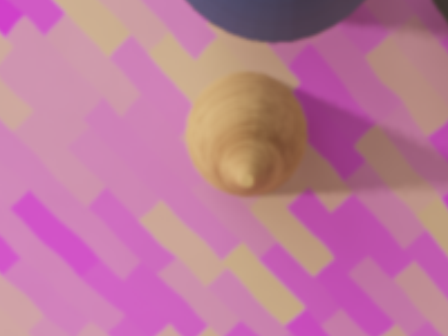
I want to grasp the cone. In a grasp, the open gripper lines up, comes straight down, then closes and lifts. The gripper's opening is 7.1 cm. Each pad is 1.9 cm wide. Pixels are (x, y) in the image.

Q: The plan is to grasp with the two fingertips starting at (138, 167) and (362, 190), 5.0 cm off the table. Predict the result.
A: It's held firmly, and lifts cleanly.
